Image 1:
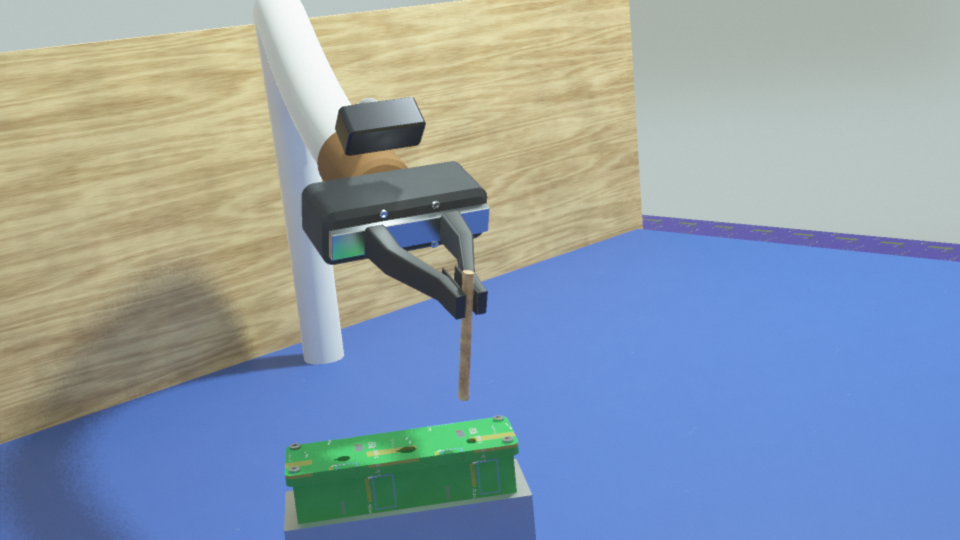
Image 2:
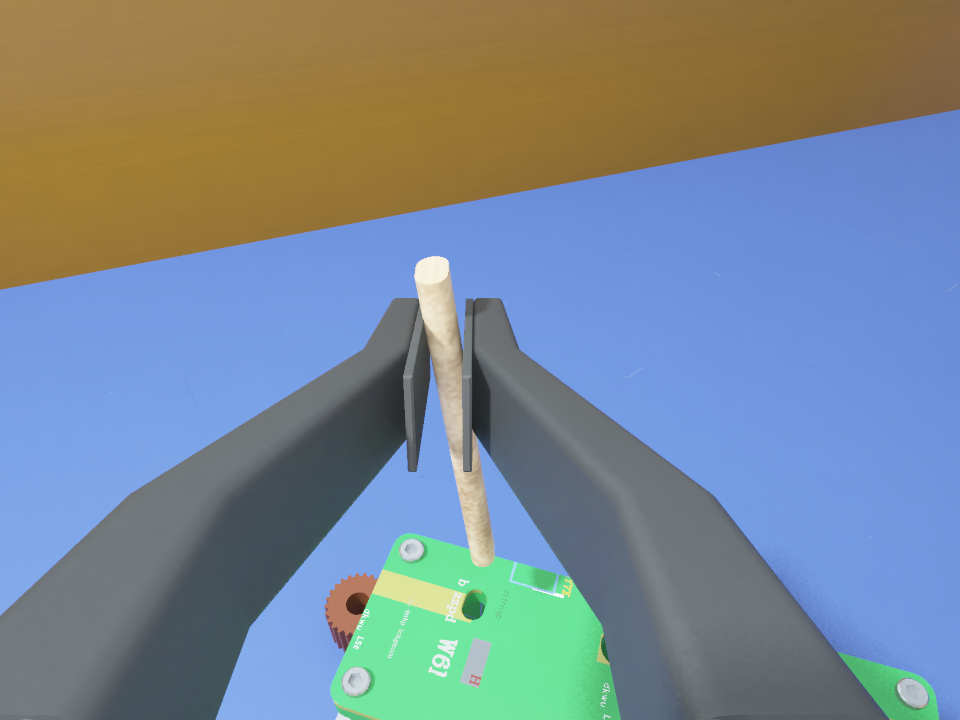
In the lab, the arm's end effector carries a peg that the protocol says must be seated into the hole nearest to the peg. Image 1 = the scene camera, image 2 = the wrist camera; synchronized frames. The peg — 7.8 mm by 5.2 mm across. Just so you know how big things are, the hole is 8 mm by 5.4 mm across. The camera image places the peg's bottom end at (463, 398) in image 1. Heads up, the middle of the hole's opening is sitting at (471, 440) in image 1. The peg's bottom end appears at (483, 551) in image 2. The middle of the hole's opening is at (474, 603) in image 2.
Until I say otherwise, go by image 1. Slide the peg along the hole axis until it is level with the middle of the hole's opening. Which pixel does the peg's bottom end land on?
(467, 441)

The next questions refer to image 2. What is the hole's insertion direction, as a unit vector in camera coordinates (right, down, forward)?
[0.00, 0.72, 0.70]

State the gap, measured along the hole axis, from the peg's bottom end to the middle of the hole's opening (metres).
0.0258 m

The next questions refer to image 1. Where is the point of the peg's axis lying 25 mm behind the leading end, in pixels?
(465, 356)

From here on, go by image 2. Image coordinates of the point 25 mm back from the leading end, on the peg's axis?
(469, 478)

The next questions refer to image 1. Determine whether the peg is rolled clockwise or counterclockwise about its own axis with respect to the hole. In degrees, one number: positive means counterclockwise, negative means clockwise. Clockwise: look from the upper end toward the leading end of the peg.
17

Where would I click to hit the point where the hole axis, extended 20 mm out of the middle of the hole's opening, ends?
(468, 407)

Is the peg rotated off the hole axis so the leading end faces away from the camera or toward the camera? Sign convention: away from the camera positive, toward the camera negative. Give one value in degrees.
1

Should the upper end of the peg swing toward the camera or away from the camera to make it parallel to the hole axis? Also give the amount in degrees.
Away, 1°

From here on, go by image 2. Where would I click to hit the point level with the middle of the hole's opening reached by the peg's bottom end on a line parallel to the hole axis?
(482, 606)

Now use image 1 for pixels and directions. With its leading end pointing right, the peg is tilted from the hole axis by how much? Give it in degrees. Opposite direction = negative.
-8

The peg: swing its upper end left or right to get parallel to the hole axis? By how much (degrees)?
Left, 8°

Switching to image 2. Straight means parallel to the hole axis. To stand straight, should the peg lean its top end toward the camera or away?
toward

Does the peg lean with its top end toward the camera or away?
away
